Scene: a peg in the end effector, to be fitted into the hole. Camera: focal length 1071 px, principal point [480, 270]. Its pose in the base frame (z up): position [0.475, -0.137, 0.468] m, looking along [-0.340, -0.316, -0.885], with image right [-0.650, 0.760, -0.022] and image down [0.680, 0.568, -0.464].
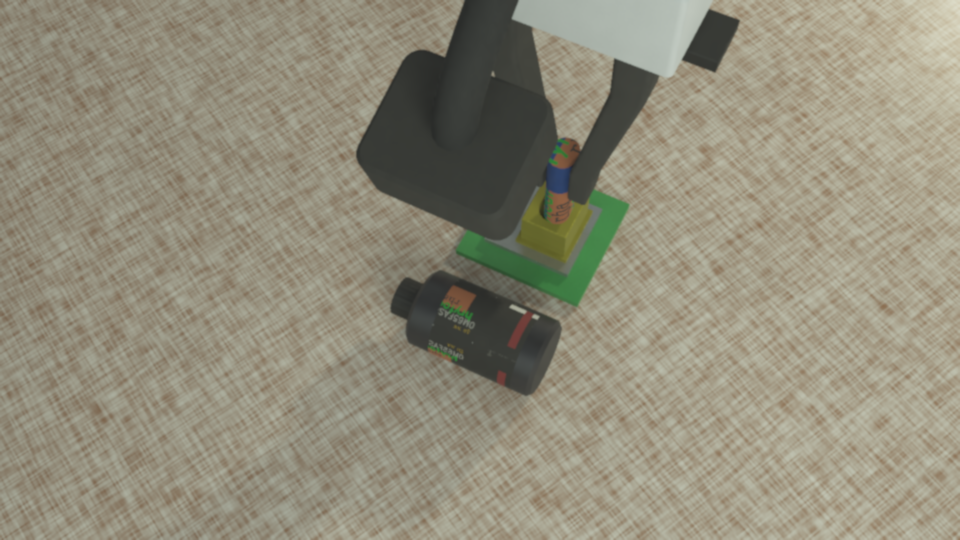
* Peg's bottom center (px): [558, 209]
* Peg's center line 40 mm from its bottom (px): [563, 163]
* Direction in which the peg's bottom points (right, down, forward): [0.02, 0.46, 0.89]
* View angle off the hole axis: 31 deg
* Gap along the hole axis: 3.6 mm
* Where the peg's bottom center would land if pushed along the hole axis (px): [558, 213]

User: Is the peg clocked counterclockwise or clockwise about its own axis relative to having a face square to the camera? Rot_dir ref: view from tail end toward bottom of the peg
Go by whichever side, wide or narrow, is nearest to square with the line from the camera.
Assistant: Clockwise

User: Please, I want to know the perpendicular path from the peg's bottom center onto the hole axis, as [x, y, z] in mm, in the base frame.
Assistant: [-2.7, -3.6, 0.0]

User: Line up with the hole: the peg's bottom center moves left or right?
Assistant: Left

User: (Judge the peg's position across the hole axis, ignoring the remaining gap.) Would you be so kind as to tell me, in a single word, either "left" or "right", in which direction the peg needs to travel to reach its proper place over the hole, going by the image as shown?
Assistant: left

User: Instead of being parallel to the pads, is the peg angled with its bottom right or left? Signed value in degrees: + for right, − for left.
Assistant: 0

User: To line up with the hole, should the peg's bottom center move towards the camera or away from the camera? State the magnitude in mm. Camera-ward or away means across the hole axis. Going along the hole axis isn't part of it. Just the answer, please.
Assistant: Away, 4.2 mm

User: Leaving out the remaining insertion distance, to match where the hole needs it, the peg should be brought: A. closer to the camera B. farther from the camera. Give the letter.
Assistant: B

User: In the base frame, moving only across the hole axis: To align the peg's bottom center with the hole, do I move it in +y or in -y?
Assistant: -y
